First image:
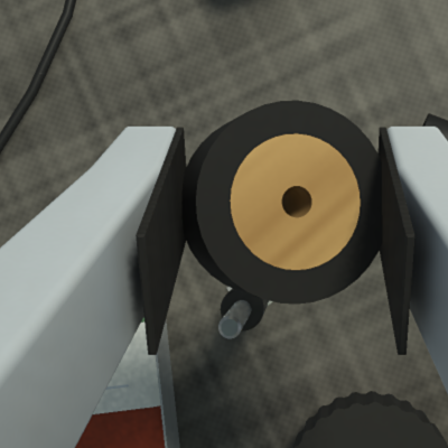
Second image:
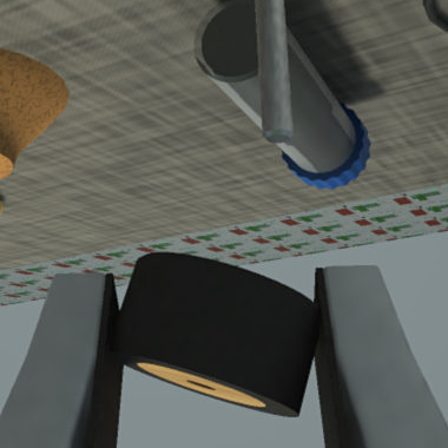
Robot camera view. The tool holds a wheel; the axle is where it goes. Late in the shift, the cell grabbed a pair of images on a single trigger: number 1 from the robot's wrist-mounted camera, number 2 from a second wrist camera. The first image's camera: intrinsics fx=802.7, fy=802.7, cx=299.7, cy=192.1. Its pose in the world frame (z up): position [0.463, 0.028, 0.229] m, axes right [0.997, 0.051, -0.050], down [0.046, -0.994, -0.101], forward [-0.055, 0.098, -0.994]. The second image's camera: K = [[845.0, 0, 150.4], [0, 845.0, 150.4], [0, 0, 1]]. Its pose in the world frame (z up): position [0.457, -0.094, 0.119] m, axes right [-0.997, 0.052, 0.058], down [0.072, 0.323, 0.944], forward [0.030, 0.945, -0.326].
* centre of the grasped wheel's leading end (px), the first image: (268, 204)
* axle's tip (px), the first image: (229, 327)
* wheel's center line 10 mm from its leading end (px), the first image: (285, 202)
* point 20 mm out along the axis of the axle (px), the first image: (218, 343)
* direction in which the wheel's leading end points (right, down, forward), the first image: [-0.31, 0.04, 0.95]
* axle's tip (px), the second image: (278, 138)
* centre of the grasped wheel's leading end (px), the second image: (229, 286)
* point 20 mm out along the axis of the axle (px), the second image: (287, 281)
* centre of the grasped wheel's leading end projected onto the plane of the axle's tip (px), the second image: (226, 193)
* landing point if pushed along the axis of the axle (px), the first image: (271, 206)
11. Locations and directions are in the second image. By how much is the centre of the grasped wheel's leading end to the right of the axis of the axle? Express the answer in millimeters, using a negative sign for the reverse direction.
-8.1
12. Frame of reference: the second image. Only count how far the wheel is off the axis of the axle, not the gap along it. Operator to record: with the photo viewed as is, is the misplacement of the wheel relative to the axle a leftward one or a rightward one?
Leftward
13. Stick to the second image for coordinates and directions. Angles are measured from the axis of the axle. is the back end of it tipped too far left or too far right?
left
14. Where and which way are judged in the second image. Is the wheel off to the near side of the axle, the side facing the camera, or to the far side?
far
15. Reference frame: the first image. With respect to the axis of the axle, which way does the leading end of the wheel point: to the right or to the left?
left
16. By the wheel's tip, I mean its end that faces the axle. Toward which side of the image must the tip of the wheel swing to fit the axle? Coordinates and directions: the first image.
Right
